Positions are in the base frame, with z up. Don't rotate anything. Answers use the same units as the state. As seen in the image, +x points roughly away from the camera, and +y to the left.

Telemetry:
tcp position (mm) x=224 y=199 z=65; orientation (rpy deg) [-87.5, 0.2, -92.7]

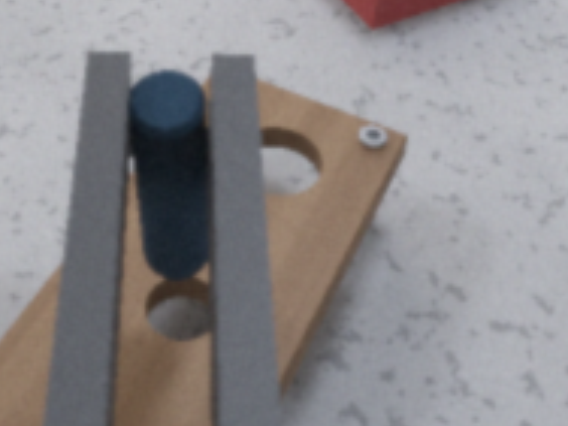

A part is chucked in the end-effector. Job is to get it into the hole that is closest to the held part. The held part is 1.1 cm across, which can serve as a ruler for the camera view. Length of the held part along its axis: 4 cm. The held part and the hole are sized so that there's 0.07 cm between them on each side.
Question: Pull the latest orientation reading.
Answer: [-87.5, 0.2, -92.7]
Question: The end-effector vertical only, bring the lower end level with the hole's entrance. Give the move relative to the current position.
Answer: x=0 y=0 z=-14
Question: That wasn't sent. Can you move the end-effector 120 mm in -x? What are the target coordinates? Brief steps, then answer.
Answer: Now at x=224 y=199 z=65
Move by x=-120 y=0 z=0
x: 224 - 120 = 104
y: 199 + 0 = 199
z: 65 + 0 = 65
=> x=104 y=199 z=65
